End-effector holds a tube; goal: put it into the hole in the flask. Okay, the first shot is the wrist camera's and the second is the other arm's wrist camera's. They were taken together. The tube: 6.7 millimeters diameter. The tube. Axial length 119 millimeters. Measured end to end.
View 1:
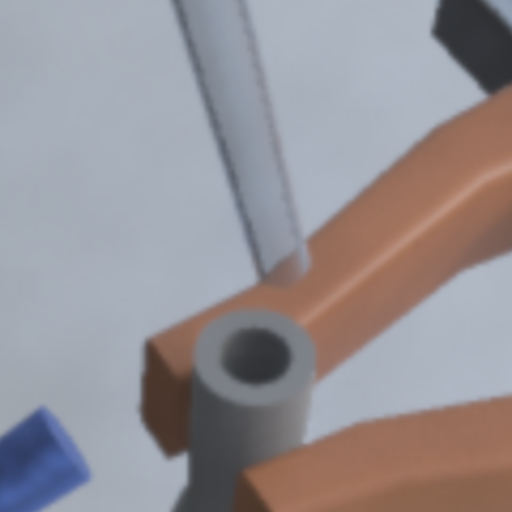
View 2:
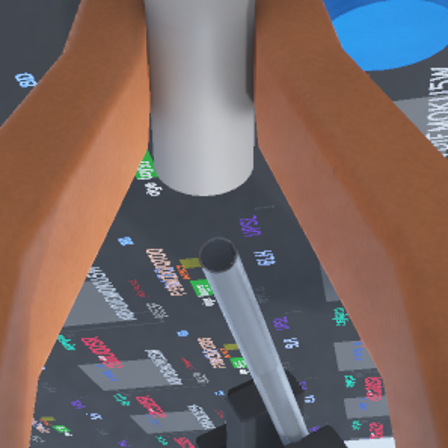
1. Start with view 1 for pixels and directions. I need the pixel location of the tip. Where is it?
[281, 262]
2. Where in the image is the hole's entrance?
[255, 356]
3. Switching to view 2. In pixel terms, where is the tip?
[217, 255]
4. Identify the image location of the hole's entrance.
[203, 161]
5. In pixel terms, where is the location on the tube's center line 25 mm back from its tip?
[242, 313]
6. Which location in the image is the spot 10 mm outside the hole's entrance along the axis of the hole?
[204, 207]
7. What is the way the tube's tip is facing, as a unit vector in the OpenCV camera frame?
[-0.27, -0.60, -0.76]
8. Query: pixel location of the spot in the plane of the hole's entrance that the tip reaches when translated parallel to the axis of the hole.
[216, 166]
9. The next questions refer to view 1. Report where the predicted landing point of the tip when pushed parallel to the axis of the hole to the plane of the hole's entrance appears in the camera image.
[270, 363]
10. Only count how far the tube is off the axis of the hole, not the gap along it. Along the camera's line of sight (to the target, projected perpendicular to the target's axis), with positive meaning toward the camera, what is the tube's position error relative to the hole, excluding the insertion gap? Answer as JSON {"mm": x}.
{"mm": 1}
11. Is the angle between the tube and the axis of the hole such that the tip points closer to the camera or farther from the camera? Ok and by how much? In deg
19° farther
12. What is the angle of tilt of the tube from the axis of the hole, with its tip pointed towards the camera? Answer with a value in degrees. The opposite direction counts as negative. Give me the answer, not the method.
-19
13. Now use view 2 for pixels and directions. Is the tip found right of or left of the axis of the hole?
right
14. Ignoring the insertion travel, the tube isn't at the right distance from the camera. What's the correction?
Move it farther from the camera.
